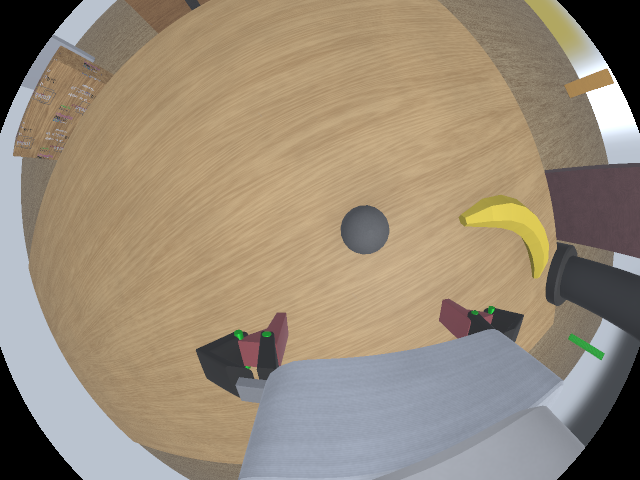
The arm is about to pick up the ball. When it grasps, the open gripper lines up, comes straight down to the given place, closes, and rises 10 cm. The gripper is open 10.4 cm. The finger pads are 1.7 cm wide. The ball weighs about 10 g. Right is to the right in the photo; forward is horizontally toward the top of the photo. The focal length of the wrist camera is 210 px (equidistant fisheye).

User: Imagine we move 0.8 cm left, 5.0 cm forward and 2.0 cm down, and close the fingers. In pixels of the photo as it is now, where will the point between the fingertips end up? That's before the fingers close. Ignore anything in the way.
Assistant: (356, 237)

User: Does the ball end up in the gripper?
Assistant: Yes

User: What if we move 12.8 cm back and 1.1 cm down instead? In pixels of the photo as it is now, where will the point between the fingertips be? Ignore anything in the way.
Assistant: (352, 419)

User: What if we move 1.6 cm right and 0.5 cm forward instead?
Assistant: (395, 311)

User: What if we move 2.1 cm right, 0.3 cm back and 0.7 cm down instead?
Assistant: (396, 317)

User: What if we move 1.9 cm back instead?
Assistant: (367, 344)

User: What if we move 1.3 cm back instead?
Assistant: (368, 337)

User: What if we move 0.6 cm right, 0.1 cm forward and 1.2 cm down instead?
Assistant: (374, 310)

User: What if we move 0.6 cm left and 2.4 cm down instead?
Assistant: (355, 304)
